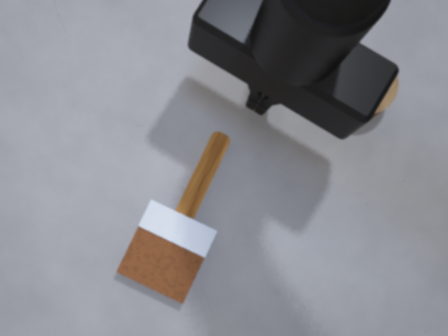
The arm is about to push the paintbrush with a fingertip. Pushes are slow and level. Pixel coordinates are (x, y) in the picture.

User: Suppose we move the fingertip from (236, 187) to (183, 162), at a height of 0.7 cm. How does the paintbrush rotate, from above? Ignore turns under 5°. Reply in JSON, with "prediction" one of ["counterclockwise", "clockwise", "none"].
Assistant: {"prediction": "counterclockwise"}
